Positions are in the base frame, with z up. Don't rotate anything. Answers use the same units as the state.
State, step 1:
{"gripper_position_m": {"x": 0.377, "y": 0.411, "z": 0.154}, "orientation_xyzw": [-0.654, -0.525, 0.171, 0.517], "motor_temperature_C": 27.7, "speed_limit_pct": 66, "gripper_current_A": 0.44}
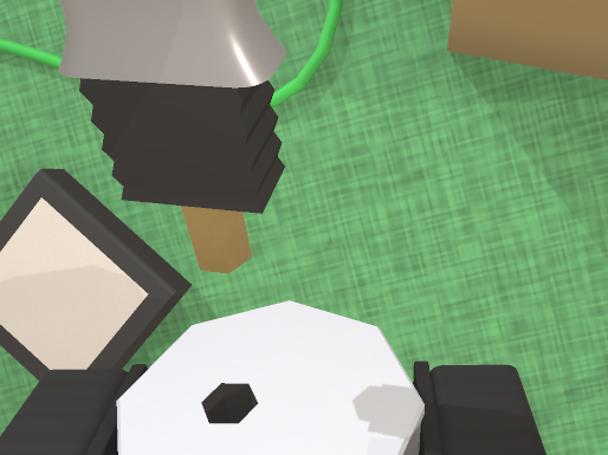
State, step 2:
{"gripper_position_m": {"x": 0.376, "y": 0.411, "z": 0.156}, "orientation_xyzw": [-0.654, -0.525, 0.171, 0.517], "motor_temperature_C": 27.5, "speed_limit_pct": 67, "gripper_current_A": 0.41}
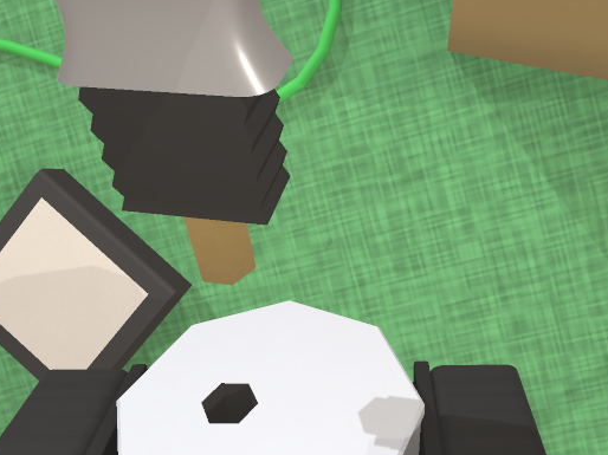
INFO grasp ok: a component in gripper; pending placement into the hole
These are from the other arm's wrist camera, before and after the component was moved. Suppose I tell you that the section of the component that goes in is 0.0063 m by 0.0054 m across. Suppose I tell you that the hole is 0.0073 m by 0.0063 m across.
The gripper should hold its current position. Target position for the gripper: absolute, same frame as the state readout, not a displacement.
{"x": 0.376, "y": 0.411, "z": 0.156}
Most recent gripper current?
0.41 A
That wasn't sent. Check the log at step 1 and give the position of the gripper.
{"x": 0.377, "y": 0.411, "z": 0.154}
